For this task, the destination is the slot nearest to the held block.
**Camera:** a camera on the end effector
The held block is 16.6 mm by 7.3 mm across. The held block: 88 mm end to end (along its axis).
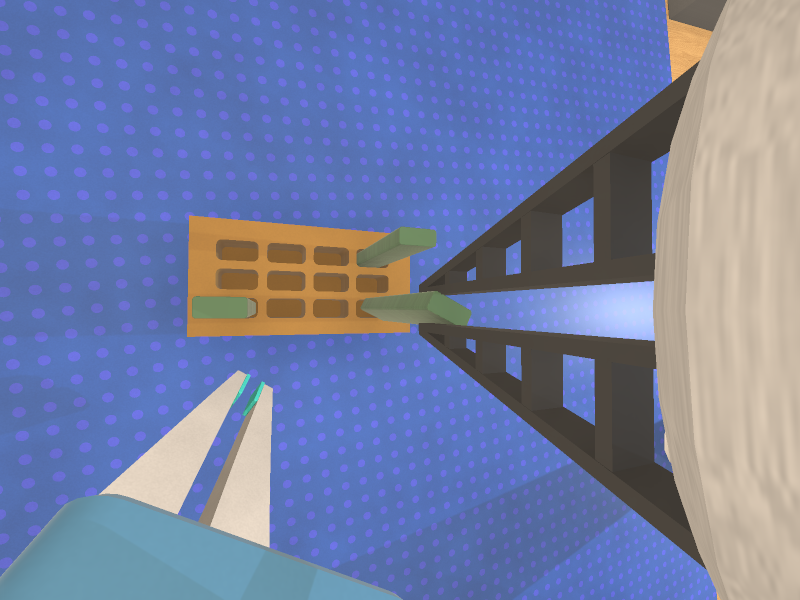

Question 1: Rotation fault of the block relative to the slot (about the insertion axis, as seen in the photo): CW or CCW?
CW
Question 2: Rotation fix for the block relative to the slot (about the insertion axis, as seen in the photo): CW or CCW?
CCW
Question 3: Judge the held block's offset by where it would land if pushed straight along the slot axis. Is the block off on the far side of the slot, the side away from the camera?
Yes
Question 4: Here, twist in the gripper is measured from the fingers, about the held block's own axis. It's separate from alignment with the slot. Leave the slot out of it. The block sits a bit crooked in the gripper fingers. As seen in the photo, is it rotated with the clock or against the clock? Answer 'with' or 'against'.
with
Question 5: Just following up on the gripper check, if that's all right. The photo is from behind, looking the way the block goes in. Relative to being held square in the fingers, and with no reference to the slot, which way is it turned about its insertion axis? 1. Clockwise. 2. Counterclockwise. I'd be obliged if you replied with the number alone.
1
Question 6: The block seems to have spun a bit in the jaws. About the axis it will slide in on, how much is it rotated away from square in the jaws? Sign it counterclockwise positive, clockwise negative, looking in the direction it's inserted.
-26°
